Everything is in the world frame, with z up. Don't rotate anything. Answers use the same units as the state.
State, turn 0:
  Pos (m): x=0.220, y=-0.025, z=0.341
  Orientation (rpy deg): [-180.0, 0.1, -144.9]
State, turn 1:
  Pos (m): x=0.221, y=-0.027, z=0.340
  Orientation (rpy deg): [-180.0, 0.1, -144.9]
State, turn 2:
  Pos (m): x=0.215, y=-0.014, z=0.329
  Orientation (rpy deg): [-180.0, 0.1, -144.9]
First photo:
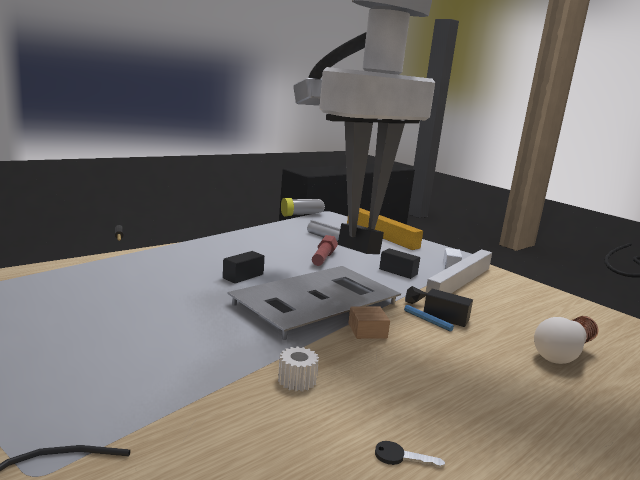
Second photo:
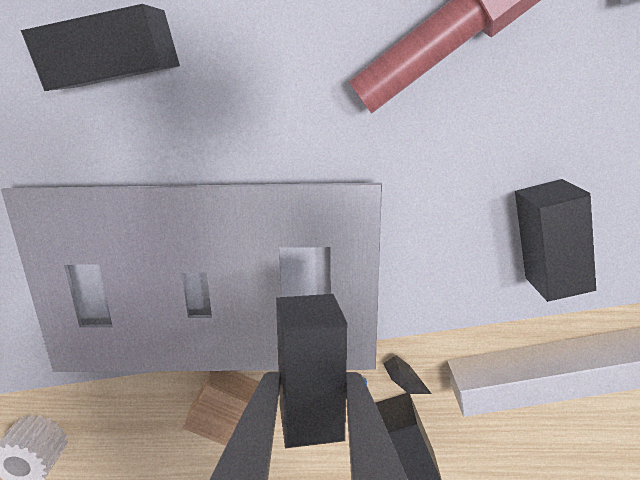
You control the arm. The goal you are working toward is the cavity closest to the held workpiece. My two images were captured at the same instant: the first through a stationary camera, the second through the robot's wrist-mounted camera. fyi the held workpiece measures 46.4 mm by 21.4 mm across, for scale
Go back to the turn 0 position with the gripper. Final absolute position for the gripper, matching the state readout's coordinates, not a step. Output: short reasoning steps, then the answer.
Now at x=0.215, y=-0.014, z=0.329
Move by x=0.005, y=-0.011, z=0.012
x: 0.215 + 0.005 = 0.220
y: -0.014 - 0.011 = -0.025
z: 0.329 + 0.012 = 0.341
=> x=0.220, y=-0.025, z=0.341
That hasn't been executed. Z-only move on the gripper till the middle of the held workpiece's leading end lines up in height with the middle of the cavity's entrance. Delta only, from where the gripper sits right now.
x=0.000, y=0.000, z=-0.043
